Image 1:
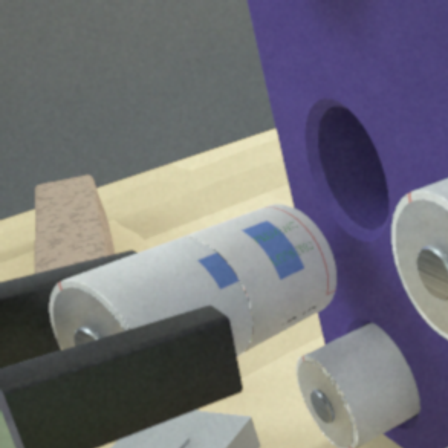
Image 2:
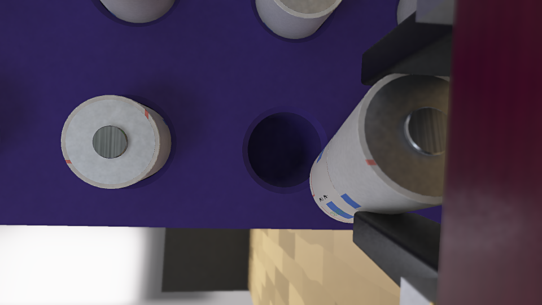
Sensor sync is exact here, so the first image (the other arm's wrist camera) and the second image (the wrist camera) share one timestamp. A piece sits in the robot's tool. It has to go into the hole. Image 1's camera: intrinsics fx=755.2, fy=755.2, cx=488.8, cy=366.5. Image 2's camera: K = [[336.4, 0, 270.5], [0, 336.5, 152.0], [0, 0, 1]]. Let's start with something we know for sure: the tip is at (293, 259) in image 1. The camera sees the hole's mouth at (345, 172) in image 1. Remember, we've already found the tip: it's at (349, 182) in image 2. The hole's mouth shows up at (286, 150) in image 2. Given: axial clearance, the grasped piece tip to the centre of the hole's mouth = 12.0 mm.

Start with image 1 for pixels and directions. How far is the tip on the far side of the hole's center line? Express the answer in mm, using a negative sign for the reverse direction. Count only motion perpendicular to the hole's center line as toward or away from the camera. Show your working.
Tip at (293, 259), hole at (345, 172)
Gap along the axis ≈ 12.0 mm
Pushed straight in, it lands at (337, 242)
Its miss has a component of 32.8 px away from the camera
Scale that way ≈ 2.05 px/mm
Offset = 32.8 / 2.05 = 16.0 mm
So: +16.0
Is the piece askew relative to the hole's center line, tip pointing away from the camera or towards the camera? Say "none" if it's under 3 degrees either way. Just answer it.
away
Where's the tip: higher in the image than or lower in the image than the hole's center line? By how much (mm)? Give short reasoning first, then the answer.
Tip at (293, 259), hole at (345, 172)
Gap along the axis ≈ 12.0 mm
Pushed straight in, it lands at (337, 242)
Its miss has a component of 62.5 px down in the image
Scale that way ≈ 4.58 px/mm
Offset = 62.5 / 4.58 = 13.6 mm
So: lower, 13.6 mm
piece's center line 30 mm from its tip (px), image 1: (187, 308)
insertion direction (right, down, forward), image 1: [0.73, -0.42, 0.54]
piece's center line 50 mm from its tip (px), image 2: (427, 132)
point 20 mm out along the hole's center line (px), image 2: (299, 151)
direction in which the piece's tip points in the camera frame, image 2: [-0.06, 0.27, 0.96]
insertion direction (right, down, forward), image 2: [-0.15, -0.03, 0.99]
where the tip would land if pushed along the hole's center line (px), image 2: (336, 178)
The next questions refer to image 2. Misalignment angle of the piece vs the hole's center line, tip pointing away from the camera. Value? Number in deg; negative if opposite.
+9
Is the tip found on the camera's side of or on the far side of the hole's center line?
far side
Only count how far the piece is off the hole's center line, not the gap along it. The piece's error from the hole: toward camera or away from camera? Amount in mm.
Away from camera, 20.3 mm.
